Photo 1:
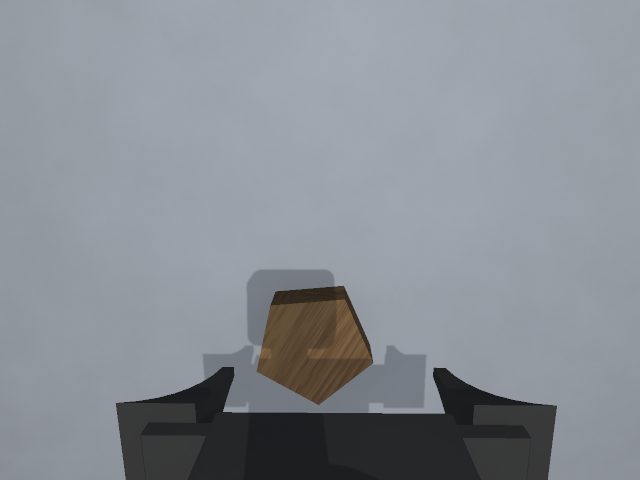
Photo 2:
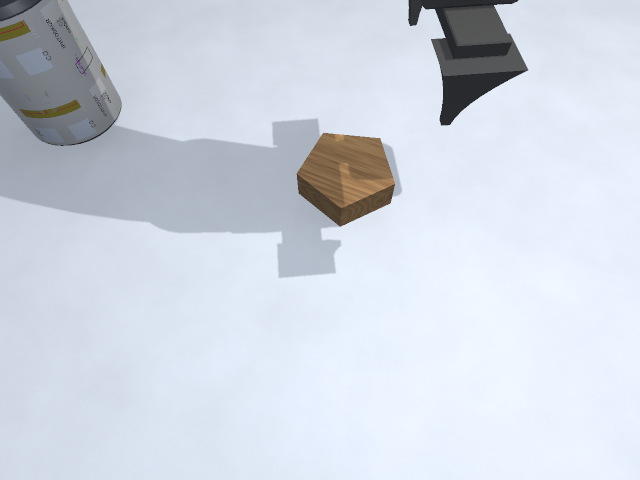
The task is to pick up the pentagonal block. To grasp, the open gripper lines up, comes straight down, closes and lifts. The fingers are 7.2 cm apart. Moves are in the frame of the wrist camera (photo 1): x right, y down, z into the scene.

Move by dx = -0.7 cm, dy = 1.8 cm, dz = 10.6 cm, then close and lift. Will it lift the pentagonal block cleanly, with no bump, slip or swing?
Yes
